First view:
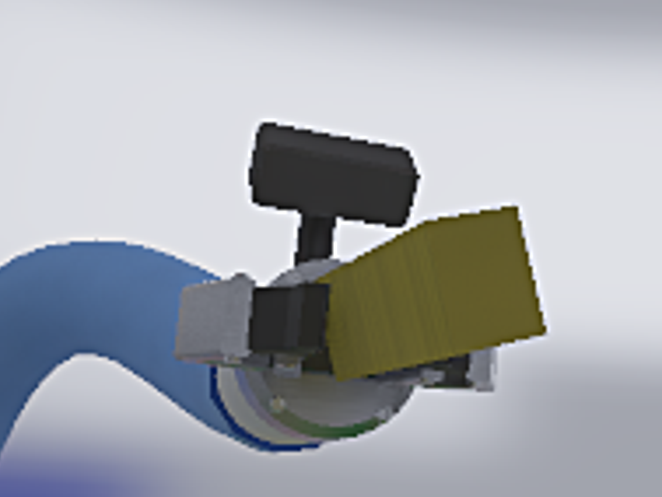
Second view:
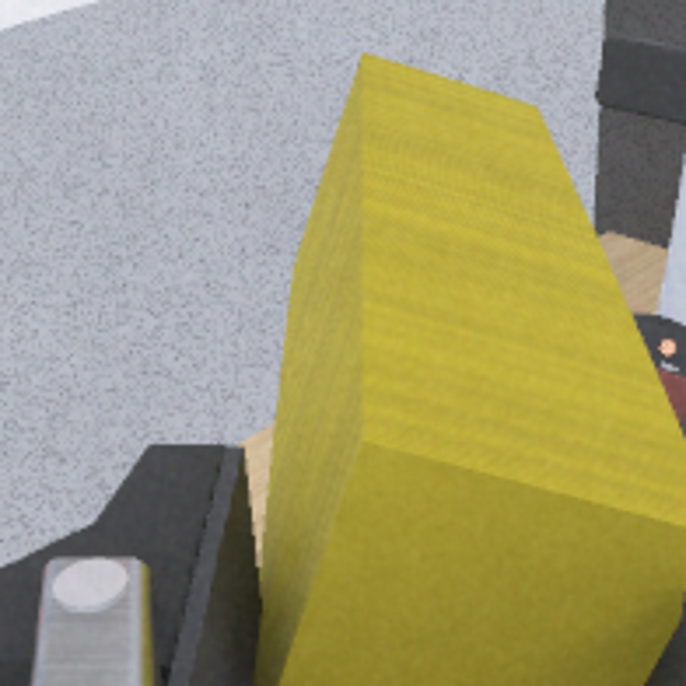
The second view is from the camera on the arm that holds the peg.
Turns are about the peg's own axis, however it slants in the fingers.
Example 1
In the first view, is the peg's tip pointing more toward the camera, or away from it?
Toward

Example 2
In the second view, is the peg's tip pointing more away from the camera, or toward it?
Away

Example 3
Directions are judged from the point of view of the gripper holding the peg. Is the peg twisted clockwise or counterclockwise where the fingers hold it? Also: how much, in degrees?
Clockwise, 19°
